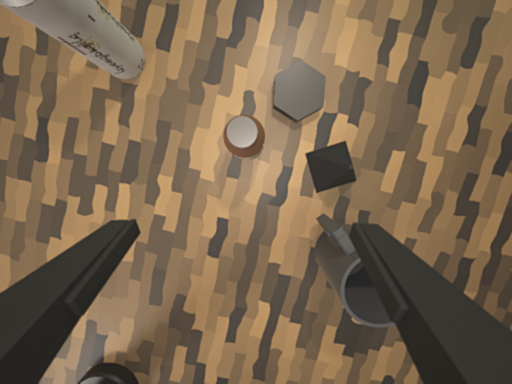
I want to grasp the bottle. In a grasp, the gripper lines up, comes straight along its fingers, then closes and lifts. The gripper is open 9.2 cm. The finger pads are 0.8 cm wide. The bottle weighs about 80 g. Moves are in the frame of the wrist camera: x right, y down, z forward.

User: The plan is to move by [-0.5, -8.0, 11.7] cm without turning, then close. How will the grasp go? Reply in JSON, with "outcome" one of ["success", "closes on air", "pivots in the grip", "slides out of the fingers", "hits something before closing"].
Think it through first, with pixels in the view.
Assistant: Open fingertips: [197, 125] and [292, 125]
Their height above the table: 7.6 cm
Way in: clear.
The fingers overlap it by 1.8 cm from their tips.
Width at the pads: 2.7 cm
Once gripped, the pads press on it head-on.
Weight: about 80 g
Center of mass: [245, 139]
The pads can hold that.
Answer: {"outcome": "success"}
